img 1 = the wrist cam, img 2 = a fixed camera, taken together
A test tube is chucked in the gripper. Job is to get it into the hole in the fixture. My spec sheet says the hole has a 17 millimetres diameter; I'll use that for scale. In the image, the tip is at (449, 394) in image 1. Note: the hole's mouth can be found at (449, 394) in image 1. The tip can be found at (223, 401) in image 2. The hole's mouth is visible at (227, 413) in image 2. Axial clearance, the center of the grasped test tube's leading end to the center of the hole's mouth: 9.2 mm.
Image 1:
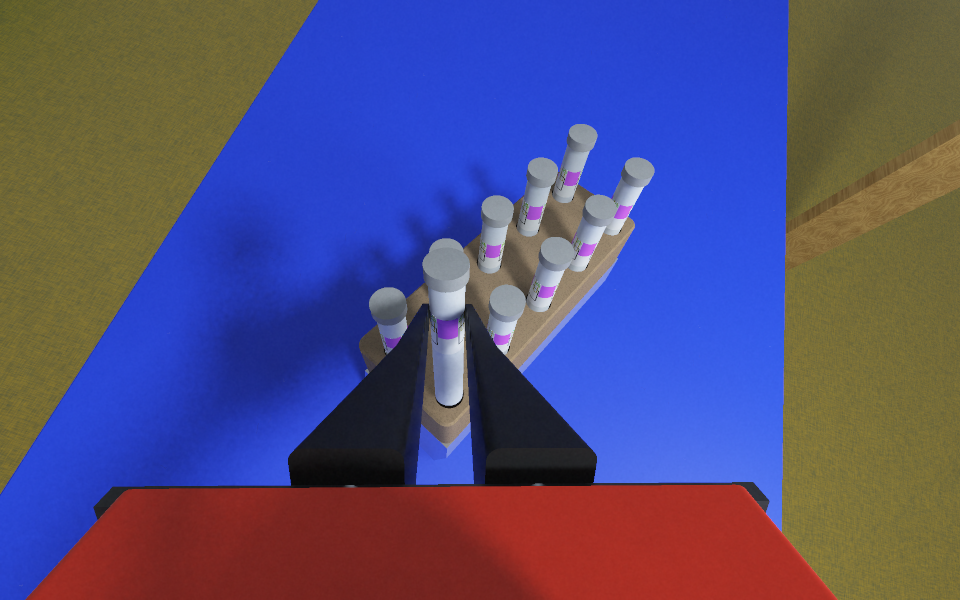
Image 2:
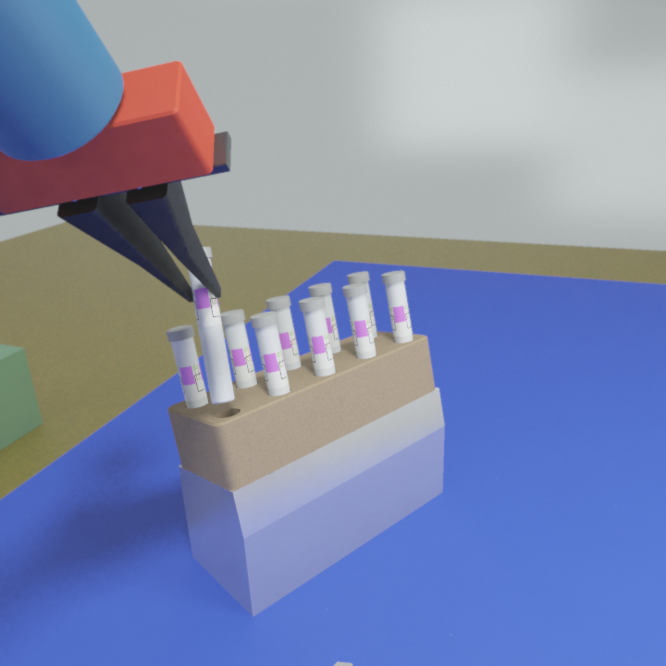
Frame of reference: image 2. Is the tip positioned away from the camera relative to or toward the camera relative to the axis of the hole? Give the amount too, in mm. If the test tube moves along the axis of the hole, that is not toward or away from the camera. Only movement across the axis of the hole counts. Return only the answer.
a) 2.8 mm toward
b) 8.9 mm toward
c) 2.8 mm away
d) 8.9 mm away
a
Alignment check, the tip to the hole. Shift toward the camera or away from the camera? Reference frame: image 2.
Away
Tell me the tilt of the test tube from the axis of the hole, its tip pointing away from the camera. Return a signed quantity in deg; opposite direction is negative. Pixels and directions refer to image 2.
-12
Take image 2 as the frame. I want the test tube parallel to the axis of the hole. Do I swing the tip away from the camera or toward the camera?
Away
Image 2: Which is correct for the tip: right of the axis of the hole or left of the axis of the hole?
Left
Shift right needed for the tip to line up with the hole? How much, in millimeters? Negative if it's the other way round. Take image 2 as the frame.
1.3
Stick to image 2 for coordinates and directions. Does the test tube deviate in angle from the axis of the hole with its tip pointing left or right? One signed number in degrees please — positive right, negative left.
-3
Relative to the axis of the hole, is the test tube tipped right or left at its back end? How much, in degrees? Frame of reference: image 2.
3° right
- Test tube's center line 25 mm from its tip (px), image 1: (448, 370)
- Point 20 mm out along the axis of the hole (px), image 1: (449, 382)
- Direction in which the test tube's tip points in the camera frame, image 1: [-0.03, 0.65, 0.76]
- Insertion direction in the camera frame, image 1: [-0.05, 0.47, 0.88]
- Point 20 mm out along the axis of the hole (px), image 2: (221, 384)
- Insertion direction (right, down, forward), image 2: [0.18, 0.96, 0.22]
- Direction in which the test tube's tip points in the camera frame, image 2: [0.17, 0.99, 0.01]
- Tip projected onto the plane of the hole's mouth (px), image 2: (226, 414)
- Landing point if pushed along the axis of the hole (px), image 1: (448, 399)
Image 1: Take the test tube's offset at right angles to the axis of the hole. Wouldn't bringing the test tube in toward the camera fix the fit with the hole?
No
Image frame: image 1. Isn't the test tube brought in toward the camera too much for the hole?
Yes
